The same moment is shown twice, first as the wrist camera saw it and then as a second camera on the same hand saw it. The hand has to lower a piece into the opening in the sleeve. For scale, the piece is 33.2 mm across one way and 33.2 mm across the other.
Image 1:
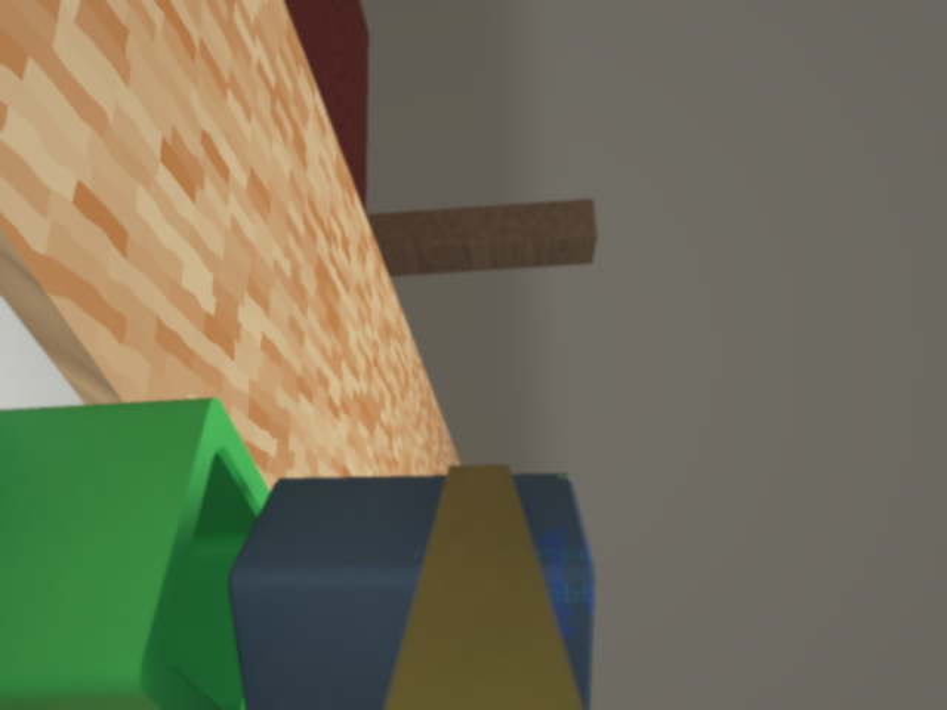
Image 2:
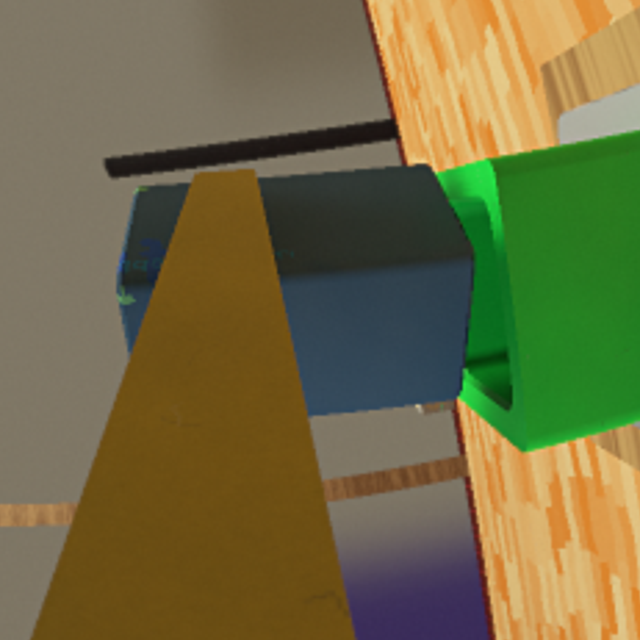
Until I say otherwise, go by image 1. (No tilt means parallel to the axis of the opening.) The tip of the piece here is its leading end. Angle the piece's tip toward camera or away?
away
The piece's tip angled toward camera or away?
toward
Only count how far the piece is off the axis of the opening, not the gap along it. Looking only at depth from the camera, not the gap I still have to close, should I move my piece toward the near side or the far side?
Toward the near side.
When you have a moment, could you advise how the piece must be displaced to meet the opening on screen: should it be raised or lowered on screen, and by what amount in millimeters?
Raised, 2.7 mm
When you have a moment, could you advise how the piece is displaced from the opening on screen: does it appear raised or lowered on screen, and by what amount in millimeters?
Lowered, 2.7 mm
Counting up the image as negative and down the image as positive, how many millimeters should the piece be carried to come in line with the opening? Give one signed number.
-2.7 mm
